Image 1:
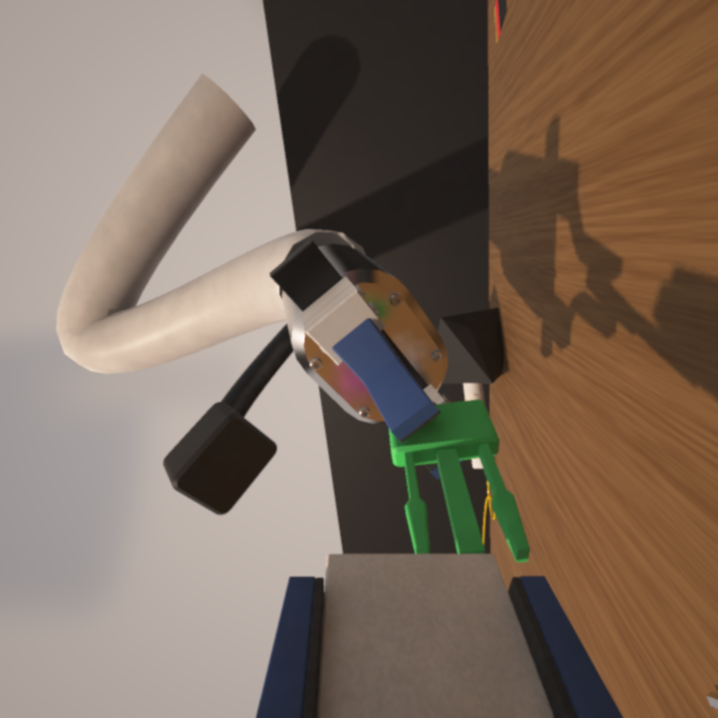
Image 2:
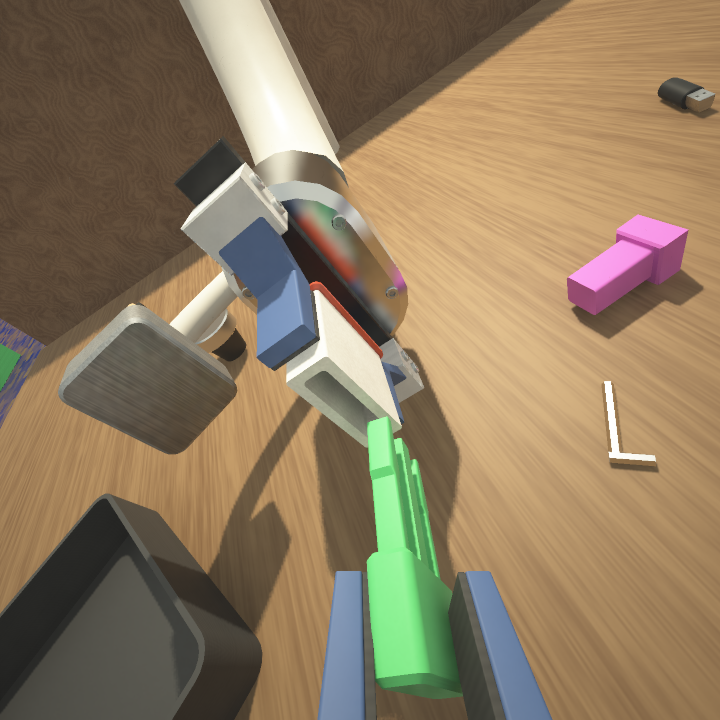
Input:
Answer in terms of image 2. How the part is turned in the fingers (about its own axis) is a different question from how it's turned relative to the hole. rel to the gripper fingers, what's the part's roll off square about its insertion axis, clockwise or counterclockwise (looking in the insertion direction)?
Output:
counterclockwise
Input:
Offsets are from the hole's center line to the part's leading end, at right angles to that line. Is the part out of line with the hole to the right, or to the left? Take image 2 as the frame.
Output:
right
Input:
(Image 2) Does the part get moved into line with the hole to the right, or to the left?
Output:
left
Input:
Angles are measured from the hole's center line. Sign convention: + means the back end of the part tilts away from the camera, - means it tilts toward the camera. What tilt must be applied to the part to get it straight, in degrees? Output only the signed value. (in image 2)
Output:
-4
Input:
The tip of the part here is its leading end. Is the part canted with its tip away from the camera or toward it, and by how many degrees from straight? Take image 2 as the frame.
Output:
Tip toward the camera, 4°
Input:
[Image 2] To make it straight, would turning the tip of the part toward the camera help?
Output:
No
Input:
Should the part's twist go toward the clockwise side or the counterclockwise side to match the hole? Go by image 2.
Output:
counterclockwise
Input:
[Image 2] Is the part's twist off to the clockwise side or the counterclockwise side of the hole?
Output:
clockwise
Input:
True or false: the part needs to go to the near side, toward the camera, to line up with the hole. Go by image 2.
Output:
True
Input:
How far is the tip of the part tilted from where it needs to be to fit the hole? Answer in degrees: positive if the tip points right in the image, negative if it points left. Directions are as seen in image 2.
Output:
+6°
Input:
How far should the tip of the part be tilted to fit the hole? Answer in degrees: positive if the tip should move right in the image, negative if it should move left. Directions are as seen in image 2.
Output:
-6°
